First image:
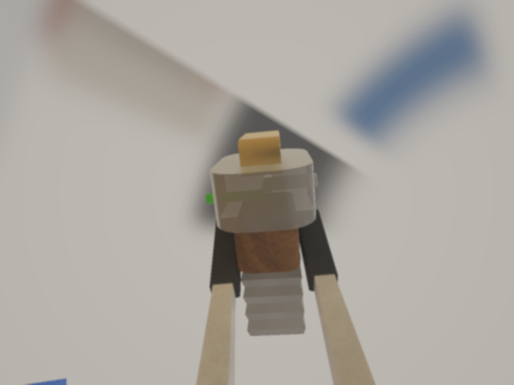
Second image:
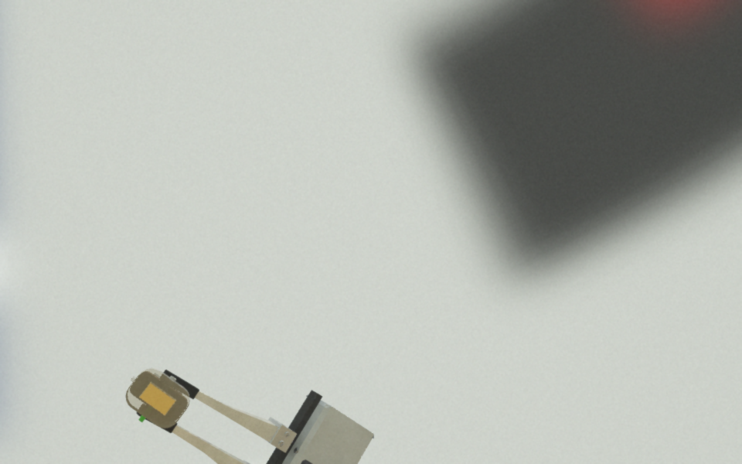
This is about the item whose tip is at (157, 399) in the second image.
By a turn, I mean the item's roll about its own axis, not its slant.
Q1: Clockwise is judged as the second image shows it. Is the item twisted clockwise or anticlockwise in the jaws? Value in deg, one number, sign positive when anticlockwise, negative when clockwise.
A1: -4
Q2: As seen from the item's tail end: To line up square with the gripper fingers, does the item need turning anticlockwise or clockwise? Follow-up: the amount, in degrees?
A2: Clockwise, 4 degrees
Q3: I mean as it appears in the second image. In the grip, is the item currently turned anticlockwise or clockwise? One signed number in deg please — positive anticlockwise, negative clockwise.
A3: -4
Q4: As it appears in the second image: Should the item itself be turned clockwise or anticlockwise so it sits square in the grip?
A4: Anticlockwise
